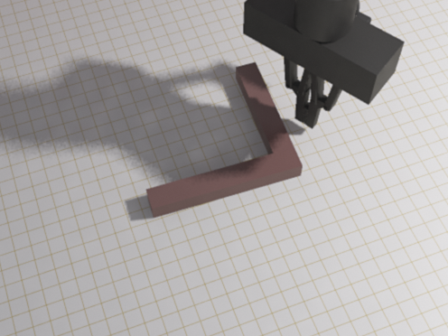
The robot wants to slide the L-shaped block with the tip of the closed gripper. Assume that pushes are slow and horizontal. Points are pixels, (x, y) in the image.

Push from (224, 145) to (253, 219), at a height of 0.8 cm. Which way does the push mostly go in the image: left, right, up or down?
down

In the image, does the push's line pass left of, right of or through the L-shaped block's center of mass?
Left of it

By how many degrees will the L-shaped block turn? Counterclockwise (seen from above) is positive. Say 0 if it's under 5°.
14
